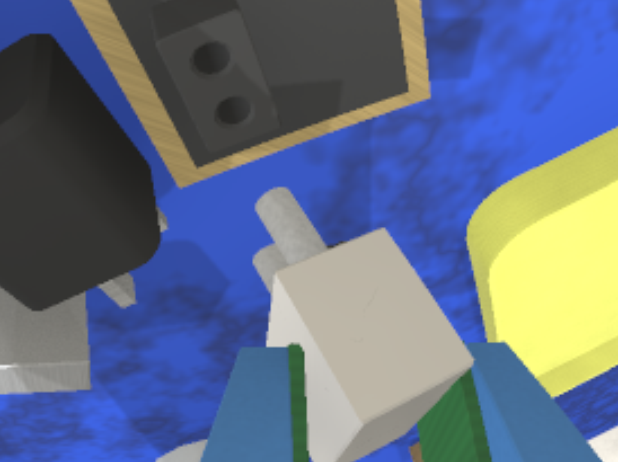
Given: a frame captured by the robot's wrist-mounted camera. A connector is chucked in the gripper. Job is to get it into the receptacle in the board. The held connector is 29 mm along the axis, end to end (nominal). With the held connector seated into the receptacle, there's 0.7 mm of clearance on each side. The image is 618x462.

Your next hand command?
Swing the connector's tail end 11° left and 10° closer to the camera, pivoting on its tip. Twist it 16° counterclockwise, as seen from its tail end. Shift the connector 1 mm farther from the camera. Then slide it straight in.
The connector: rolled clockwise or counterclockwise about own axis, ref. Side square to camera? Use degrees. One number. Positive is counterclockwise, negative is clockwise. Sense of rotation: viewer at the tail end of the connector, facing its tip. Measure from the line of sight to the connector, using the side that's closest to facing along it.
-20
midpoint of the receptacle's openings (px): [224, 87]
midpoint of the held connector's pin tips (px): [270, 229]
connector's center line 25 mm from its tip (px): [369, 396]
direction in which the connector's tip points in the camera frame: [-0.42, -0.78, 0.47]
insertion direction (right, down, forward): [-0.19, -0.78, 0.60]
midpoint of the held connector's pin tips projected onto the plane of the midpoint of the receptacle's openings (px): [221, 84]
